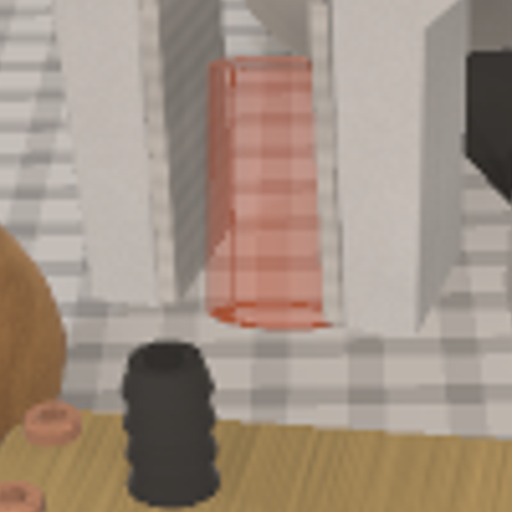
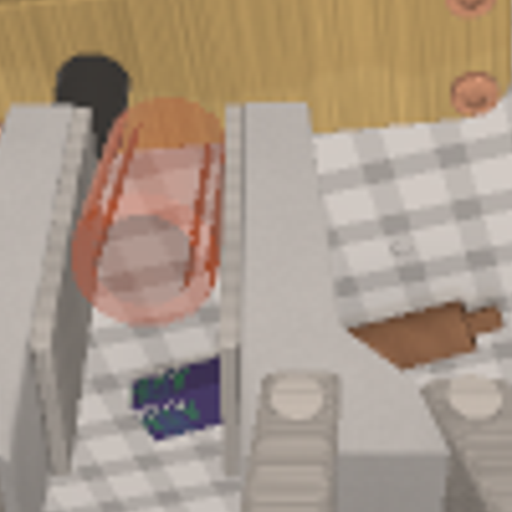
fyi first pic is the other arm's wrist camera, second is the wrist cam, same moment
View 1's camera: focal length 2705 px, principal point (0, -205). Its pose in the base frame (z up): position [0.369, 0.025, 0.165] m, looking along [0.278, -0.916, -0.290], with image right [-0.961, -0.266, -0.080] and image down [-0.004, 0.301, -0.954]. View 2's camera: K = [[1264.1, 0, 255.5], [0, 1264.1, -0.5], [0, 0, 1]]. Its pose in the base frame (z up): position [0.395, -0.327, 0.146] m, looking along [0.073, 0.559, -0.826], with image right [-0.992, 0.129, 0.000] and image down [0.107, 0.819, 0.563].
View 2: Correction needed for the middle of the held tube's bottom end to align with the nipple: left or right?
Left
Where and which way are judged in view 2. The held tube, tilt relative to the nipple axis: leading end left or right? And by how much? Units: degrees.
Right, 4°
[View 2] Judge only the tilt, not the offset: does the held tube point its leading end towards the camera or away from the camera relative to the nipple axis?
Away
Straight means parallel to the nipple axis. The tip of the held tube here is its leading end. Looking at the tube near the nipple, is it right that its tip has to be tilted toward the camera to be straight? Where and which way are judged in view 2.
Yes
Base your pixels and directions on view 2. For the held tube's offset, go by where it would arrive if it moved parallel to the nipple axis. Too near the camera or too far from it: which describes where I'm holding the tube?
Too near the camera.
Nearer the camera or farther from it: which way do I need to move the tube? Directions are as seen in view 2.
Farther from it.
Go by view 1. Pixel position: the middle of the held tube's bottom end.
(280, 315)
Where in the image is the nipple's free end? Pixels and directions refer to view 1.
(165, 358)
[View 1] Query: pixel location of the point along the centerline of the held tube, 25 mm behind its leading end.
(282, 77)
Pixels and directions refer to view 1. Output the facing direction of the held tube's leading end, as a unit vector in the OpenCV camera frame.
[-0.01, 1.00, 0.01]
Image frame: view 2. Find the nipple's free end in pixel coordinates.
(80, 154)
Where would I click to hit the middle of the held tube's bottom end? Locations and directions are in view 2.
(169, 154)
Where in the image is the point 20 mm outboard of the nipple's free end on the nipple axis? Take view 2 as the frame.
(60, 271)
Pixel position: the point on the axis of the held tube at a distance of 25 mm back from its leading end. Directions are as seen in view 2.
(145, 254)
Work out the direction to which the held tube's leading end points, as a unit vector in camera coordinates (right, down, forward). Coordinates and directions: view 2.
[0.03, -0.30, 0.95]
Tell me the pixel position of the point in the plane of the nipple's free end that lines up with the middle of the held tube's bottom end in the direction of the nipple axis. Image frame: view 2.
(171, 130)
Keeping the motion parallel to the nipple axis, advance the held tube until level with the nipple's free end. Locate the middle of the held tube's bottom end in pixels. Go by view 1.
(282, 354)
